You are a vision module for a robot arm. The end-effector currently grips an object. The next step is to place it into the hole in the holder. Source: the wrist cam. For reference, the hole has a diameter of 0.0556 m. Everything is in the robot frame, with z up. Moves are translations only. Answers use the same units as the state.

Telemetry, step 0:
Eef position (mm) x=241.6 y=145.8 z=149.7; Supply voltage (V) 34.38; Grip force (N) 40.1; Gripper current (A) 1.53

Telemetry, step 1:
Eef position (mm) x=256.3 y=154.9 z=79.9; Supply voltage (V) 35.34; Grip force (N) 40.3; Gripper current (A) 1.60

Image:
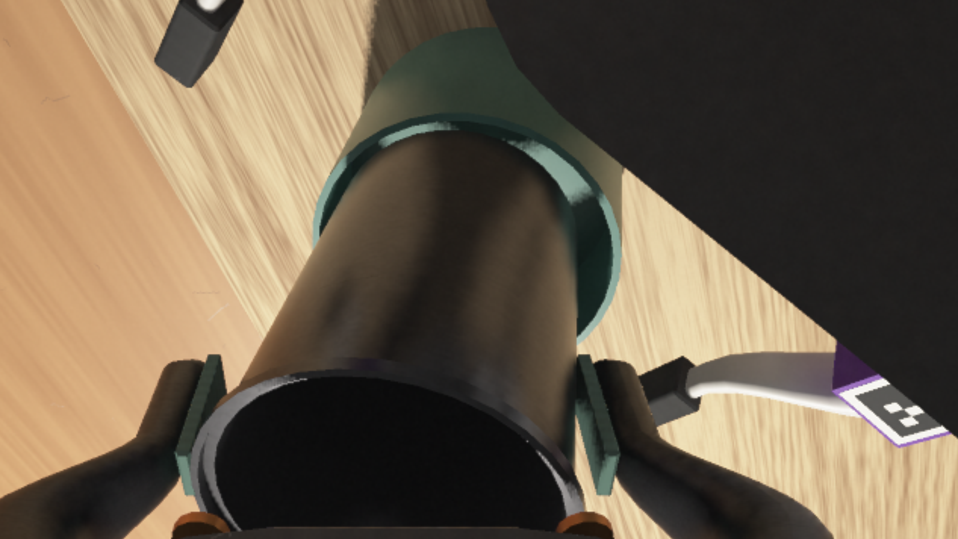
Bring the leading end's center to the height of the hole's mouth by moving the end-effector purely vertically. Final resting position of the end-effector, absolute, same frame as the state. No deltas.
x=256.3 y=154.9 z=77.8
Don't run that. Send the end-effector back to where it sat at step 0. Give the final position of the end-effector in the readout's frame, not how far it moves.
x=241.6 y=145.8 z=149.7
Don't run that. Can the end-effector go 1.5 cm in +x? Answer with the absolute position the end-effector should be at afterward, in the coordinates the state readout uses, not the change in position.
x=271.3 y=154.9 z=79.9
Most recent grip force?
40.3 N
